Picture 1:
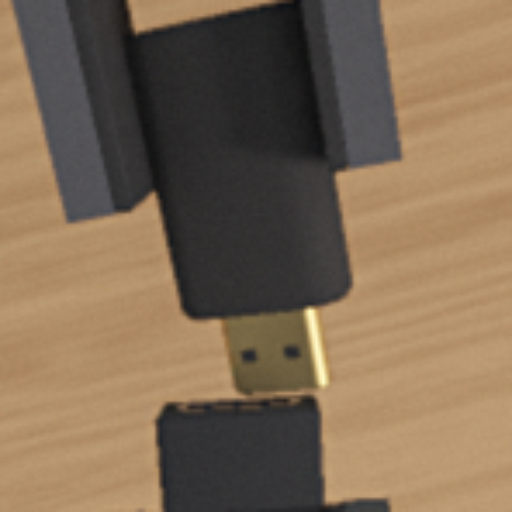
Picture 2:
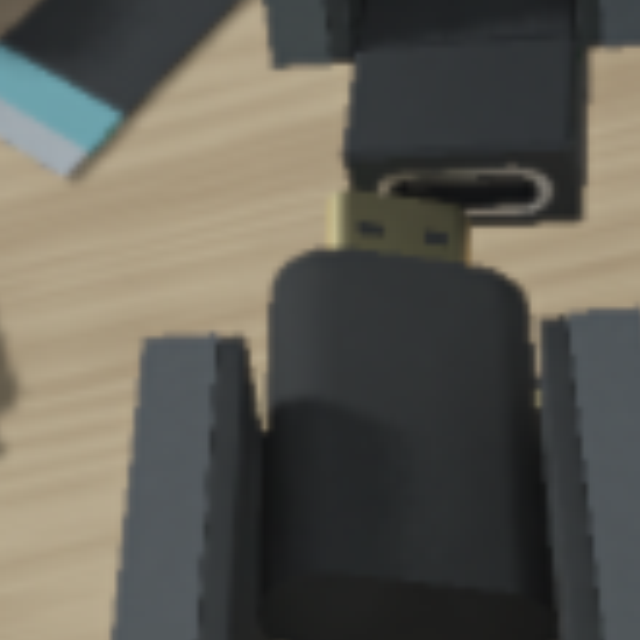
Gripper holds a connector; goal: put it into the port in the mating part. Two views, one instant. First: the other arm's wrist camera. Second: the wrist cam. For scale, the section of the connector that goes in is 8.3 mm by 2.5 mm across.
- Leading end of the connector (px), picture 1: (283, 388)
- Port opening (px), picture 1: (238, 404)
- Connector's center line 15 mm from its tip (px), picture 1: (247, 204)
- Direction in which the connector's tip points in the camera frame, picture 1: [0.20, 0.92, 0.34]
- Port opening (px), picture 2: (463, 192)
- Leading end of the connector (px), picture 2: (397, 210)
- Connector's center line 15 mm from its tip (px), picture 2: (402, 404)
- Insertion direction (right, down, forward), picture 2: [0.10, -0.81, 0.58]
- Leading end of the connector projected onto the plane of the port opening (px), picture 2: (399, 195)
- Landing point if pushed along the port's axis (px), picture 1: (284, 401)
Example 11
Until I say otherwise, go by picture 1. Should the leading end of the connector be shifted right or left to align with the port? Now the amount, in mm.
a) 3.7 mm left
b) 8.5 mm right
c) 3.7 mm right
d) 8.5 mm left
a
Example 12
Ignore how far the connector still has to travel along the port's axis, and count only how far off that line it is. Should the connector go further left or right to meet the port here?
left
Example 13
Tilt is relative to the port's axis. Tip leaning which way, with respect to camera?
Away from the camera.
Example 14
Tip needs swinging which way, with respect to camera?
Toward the camera.
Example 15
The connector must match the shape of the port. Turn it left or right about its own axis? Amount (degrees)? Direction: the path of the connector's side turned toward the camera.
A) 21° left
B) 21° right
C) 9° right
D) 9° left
B
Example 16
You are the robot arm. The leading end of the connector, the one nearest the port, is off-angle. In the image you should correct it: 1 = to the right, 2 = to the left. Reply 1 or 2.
2
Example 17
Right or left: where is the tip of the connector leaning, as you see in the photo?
right
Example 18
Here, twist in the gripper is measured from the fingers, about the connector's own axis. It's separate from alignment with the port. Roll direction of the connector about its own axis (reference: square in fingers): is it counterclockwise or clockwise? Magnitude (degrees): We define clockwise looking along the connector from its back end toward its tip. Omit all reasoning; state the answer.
15° clockwise
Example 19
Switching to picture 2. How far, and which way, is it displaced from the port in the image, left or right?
3.6 mm left
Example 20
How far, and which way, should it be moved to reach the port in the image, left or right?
3.6 mm right
